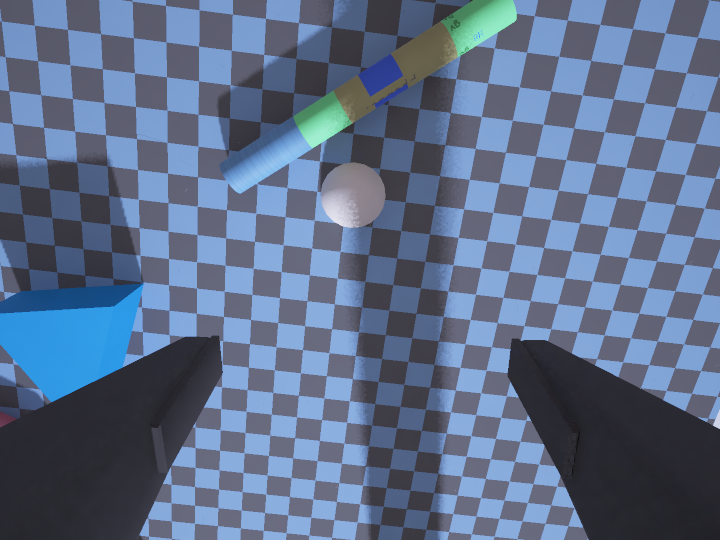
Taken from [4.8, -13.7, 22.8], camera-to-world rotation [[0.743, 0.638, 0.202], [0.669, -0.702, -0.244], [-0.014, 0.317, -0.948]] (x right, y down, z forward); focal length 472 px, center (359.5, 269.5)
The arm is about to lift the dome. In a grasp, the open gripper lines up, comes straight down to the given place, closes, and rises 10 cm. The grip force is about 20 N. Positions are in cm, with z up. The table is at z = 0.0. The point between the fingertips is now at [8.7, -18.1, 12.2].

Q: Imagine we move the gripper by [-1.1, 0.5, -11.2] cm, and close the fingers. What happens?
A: It slips out of the fingers as they lift.

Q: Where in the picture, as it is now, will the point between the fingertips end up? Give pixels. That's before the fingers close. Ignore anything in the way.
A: [355, 219]

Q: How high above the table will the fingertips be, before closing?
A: 1.0 cm

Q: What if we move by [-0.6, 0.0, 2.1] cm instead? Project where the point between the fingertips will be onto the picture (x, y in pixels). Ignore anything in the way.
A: [344, 387]

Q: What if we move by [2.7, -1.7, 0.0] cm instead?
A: [396, 453]

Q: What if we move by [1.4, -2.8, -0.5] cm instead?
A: [336, 442]

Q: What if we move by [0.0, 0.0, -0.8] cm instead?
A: [364, 340]

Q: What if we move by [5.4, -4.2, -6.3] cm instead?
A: [392, 423]

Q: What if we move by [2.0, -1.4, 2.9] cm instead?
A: [388, 522]

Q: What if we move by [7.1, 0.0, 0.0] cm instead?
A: [548, 504]

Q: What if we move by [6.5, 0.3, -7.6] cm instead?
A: [481, 354]
